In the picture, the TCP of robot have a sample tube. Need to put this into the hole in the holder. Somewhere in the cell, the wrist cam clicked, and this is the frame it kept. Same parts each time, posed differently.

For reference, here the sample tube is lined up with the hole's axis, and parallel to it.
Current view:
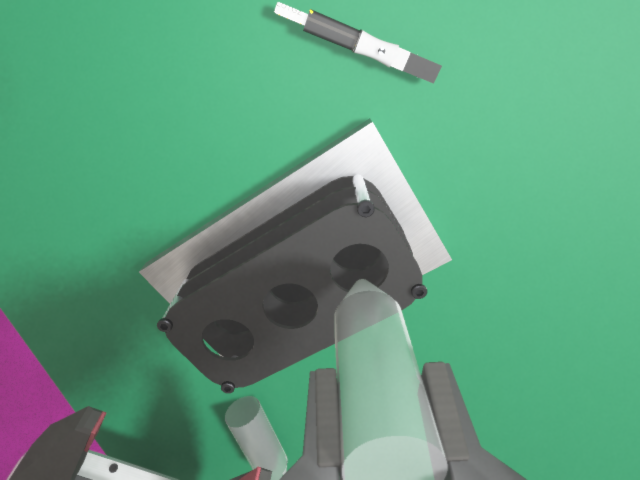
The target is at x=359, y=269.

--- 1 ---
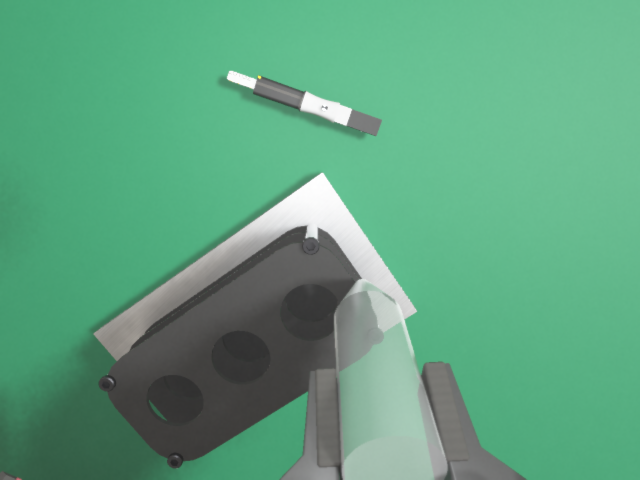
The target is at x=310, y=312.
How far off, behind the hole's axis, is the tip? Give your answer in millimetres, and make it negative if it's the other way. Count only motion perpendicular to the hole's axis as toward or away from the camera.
-9.5
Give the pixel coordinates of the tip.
x=362, y=285
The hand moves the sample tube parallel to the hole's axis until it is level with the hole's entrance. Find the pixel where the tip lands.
x=361, y=284
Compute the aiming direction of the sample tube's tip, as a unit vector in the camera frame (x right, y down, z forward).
[0.01, -0.45, 0.89]

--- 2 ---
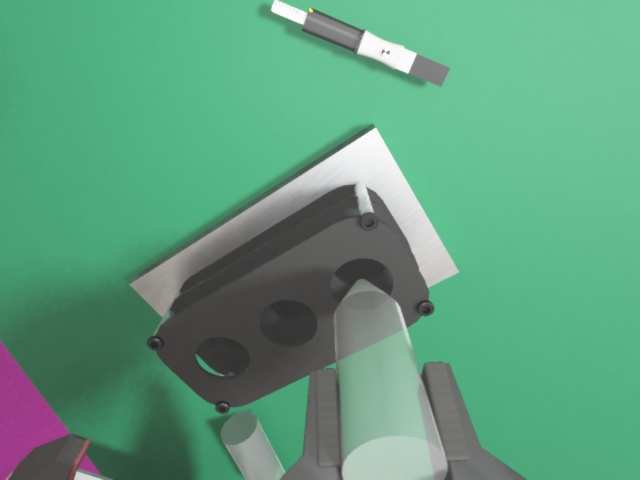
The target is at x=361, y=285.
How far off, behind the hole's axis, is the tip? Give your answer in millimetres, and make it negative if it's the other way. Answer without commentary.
-0.1
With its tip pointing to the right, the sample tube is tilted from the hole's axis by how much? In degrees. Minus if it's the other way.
0
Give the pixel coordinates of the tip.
x=361, y=285
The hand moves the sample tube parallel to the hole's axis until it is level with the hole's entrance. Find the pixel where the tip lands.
x=361, y=285
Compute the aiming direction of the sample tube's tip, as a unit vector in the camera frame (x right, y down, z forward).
[0.01, -0.45, 0.90]

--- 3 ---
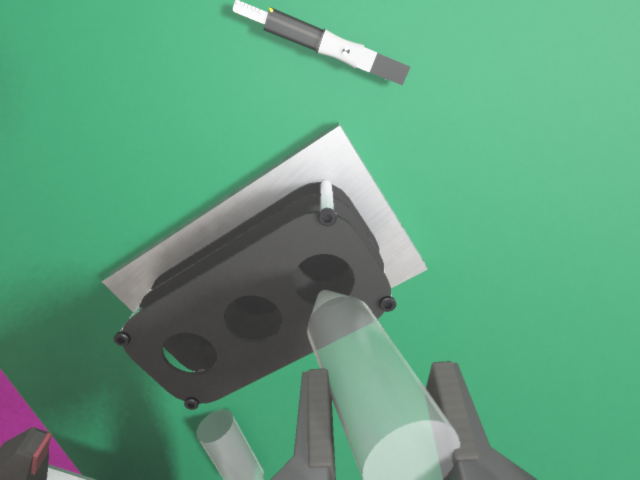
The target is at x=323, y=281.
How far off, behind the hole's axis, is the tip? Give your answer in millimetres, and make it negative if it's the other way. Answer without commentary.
4.7
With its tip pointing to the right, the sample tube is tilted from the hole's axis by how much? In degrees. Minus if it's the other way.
-14
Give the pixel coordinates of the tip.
x=324, y=296
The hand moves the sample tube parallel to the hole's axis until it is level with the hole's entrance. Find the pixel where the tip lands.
x=324, y=291
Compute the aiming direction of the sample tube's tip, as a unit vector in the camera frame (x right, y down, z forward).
[-0.23, -0.36, 0.90]

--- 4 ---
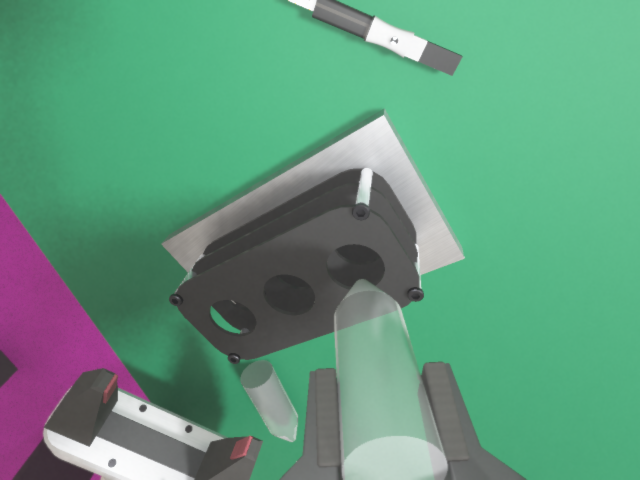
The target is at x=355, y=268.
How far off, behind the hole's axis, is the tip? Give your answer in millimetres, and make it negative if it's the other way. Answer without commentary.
-1.4
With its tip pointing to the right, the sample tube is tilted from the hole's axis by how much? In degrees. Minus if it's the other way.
-9
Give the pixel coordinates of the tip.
x=362, y=285
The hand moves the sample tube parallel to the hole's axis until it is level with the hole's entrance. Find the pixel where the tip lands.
x=364, y=266
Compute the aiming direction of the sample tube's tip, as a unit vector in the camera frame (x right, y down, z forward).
[0.01, -0.45, 0.89]

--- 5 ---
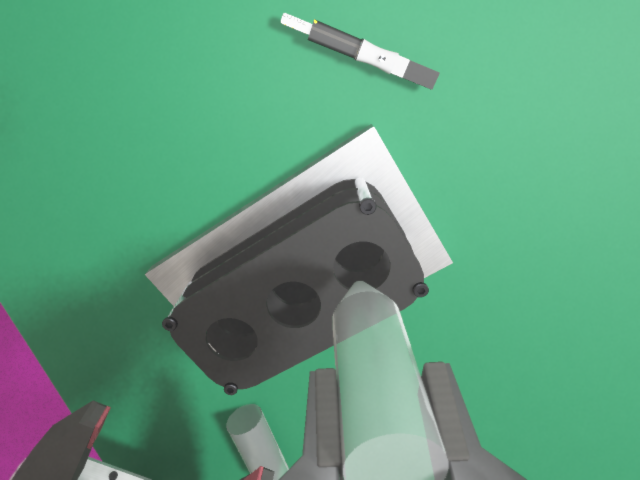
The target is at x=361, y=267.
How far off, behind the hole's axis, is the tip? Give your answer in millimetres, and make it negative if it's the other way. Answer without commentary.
0.2
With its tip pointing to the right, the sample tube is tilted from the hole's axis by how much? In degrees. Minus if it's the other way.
-1
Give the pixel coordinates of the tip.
x=359, y=287
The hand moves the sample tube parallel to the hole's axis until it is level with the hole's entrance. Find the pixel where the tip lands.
x=356, y=268
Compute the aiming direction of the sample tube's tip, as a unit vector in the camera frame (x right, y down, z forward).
[0.00, -0.43, 0.90]
